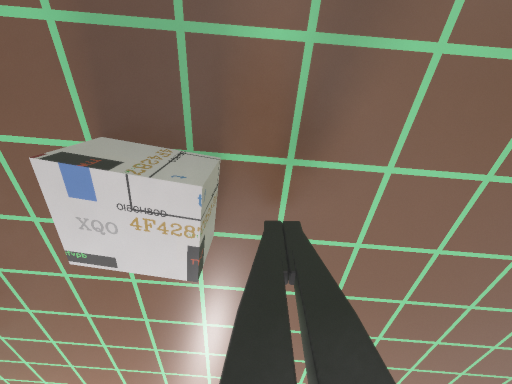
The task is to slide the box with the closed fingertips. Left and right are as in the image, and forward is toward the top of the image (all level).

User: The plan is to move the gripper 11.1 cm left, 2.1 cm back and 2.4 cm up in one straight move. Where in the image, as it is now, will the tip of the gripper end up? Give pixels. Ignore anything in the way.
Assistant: [55, 287]

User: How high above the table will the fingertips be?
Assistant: 3.8 cm

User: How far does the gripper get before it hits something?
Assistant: About 2.8 cm
